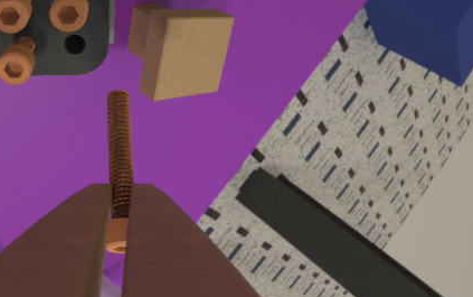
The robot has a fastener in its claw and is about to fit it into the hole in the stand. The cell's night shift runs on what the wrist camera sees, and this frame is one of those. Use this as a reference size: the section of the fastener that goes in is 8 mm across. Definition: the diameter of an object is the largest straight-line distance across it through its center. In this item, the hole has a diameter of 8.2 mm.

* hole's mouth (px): (74, 44)
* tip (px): (118, 94)
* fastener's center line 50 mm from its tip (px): (124, 238)
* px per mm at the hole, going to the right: 2.6
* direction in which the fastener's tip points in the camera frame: [-0.09, -0.93, 0.35]
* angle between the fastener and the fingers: 48°
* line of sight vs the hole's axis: 23°
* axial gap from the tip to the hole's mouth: 26.1 mm
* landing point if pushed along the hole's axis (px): (119, 62)

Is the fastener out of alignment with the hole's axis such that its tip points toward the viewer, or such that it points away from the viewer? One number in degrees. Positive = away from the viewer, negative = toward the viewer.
-30

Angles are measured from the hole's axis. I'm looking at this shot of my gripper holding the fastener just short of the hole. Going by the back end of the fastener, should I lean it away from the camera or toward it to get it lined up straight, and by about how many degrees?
Toward the camera, 30°

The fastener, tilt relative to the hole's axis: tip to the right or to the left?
left

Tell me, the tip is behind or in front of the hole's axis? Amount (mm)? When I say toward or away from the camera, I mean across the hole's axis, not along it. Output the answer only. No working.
behind, 5.7 mm

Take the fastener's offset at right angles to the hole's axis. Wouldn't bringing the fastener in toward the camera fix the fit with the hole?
Yes
